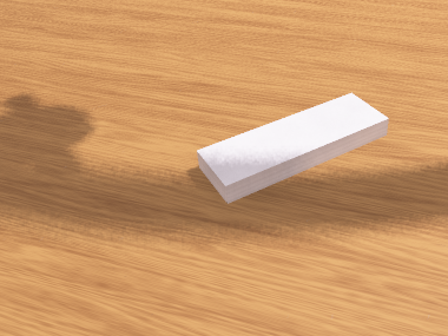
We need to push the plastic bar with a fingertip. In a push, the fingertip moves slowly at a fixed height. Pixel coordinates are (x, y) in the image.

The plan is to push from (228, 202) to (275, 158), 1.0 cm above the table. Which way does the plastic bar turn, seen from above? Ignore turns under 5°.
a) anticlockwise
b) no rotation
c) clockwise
c
